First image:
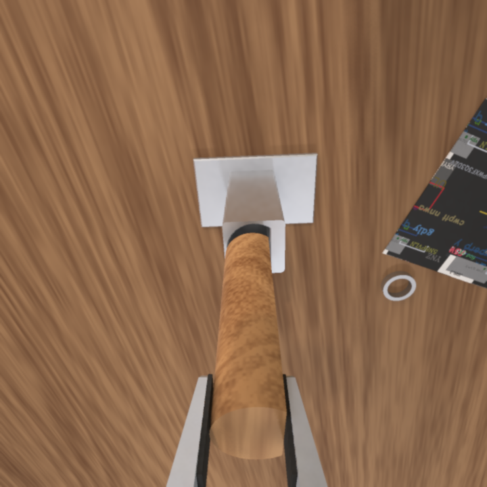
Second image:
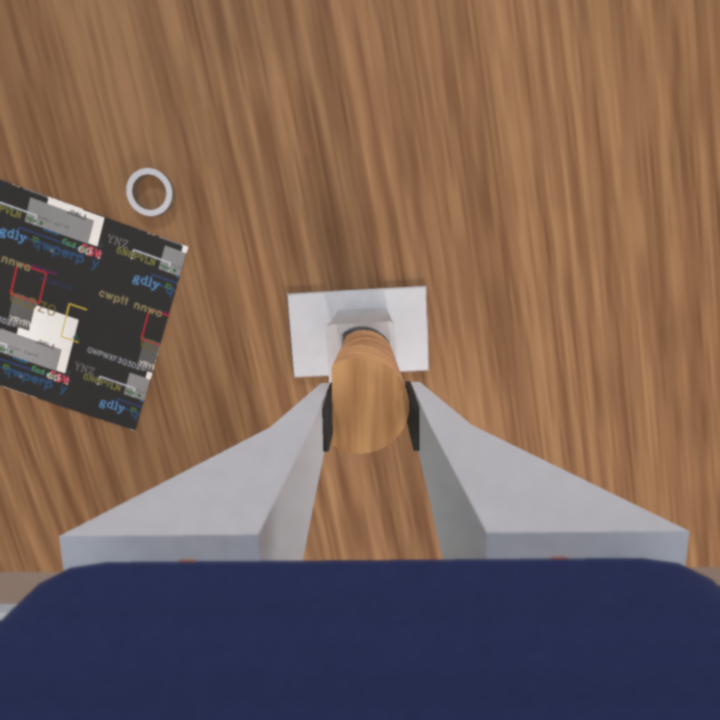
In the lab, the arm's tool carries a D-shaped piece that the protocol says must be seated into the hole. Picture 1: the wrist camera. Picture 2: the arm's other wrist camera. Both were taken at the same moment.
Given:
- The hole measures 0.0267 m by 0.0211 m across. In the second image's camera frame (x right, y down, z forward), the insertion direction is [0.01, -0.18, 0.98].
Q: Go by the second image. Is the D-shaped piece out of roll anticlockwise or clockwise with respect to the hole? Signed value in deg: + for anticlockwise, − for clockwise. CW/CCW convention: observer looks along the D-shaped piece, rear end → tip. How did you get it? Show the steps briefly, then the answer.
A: Across its tip, its midline runs from [340, 360] to [387, 359]
Matched to the hole, that would run from [340, 361] to [387, 358]
So it's rolled about 2° clockwise
Final answer: -2
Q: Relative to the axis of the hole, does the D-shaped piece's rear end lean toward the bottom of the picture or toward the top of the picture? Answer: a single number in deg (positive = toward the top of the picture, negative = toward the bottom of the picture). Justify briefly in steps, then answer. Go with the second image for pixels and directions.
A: Tip at [364, 360]
50 mm back along its center line: [362, 381]
If it were straight, that would be at [362, 387]
The difference has a component of 6.0 px toward the top of the picture
At about 2.93 px/mm, that's 6.0 / 2.93 = 2.0 mm
Its rear end leans asin(2.0 / 50) = 2° that way, so its tip points toward the bottom of the picture
Final answer: 2
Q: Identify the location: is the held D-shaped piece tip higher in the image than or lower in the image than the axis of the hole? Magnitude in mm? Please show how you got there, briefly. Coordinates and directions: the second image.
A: Tip at [364, 360], hole at [361, 357]
Gap along the axis ≈ 7.2 mm
Pushed straight in, it lands at [364, 357]
Its miss has a component of 0.0 px toward the bottom of the picture
Scale that way ≈ 2.22 px/mm
Offset = 0.0 / 2.22 = 0.0 mm
Final answer: 0.0 mm
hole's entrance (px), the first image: [254, 248]
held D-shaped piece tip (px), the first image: [252, 256]
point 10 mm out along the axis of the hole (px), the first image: [254, 259]
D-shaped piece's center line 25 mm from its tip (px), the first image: [253, 289]
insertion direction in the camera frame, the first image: [0.00, -0.50, 0.87]
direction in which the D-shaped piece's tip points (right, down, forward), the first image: [0.00, -0.54, 0.84]
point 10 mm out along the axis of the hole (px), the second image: [361, 361]
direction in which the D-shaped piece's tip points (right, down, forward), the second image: [0.01, -0.14, 0.99]
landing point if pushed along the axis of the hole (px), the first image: [252, 248]
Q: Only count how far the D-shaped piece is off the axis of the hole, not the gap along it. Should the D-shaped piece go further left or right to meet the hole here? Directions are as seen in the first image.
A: right
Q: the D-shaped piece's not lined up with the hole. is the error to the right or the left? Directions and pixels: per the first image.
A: to the left
